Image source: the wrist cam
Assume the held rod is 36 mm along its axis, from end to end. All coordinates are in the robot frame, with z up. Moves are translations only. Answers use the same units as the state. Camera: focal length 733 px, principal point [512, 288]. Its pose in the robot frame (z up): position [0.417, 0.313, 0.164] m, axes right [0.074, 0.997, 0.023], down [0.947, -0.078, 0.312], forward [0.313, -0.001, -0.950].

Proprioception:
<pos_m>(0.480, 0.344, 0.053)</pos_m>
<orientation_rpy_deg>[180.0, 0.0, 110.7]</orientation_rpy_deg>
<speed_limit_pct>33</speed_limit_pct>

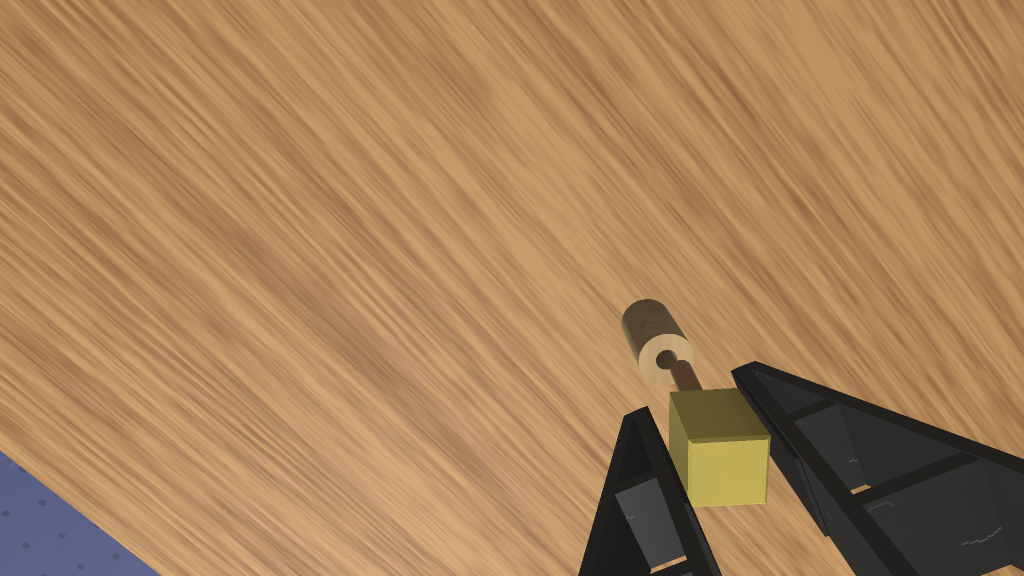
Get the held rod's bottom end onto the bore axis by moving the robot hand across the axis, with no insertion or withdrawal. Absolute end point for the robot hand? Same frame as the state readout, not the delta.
(0.483, 0.344, 0.053)
